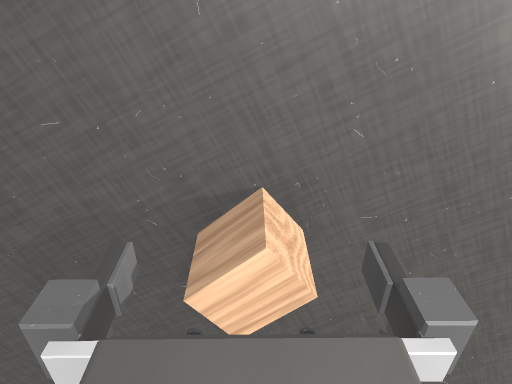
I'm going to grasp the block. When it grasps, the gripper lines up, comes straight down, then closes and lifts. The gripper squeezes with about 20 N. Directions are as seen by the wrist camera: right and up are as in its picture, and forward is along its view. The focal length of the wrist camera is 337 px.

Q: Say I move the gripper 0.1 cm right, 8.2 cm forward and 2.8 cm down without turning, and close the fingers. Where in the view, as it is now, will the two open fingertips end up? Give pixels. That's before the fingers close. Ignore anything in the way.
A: (179, 273) and (329, 273)

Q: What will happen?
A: It's held firmly, and lifts cleanly.

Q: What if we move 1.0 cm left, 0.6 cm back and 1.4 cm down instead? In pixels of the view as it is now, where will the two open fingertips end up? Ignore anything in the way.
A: (109, 290) and (346, 288)

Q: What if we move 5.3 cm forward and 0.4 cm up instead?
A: (166, 234) and (337, 234)
